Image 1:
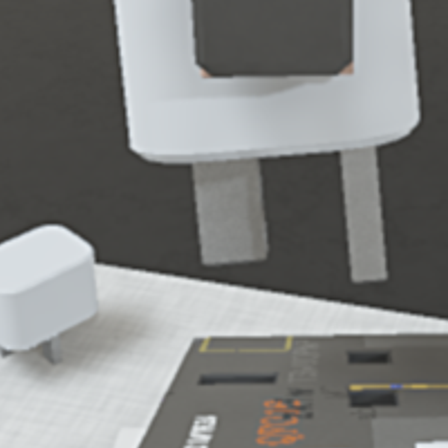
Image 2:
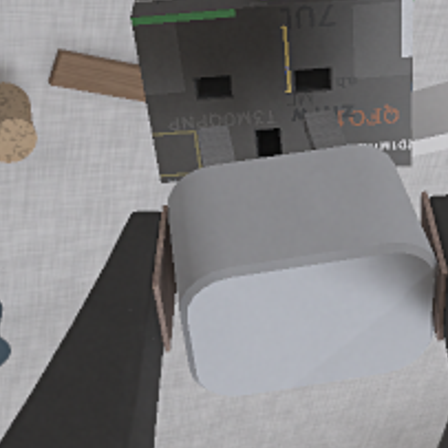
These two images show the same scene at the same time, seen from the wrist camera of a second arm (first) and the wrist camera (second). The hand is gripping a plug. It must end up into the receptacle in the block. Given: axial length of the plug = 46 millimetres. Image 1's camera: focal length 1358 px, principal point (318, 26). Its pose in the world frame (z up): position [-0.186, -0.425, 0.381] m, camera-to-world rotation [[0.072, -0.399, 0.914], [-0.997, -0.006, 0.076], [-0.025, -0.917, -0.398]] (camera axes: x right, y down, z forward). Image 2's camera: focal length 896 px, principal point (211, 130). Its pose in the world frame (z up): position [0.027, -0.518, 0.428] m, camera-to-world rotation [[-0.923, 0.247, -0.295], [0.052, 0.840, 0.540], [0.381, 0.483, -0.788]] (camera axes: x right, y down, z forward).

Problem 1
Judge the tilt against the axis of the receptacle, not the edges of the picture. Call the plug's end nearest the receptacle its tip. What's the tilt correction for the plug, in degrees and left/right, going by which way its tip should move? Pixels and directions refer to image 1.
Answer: 4° left
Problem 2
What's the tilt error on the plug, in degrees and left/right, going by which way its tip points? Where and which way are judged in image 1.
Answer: 4° right
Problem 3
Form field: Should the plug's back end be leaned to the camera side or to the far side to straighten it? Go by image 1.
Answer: The back end should be leaned 8° to the far side.
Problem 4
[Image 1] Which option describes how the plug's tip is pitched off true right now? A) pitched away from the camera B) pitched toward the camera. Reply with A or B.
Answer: A
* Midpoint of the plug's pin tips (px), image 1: (294, 255)
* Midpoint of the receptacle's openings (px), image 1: (296, 377)
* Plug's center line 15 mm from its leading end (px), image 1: (283, 140)
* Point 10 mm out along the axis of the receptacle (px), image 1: (295, 299)
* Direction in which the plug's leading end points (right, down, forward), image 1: [0.09, 0.99, 0.12]
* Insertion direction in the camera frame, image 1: [0.02, 1.00, -0.02]
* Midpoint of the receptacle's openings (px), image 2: (266, 119)
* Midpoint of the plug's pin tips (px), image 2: (268, 160)
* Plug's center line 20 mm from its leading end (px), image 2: (285, 224)
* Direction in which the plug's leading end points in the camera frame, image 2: [-0.12, -0.60, 0.79]
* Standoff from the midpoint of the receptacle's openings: 15.6 mm
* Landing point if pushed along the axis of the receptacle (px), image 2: (267, 119)
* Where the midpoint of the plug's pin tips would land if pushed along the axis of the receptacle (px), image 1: (296, 377)
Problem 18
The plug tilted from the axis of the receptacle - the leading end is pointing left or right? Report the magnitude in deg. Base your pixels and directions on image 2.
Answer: 9° left
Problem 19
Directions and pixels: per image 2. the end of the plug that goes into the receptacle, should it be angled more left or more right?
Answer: right
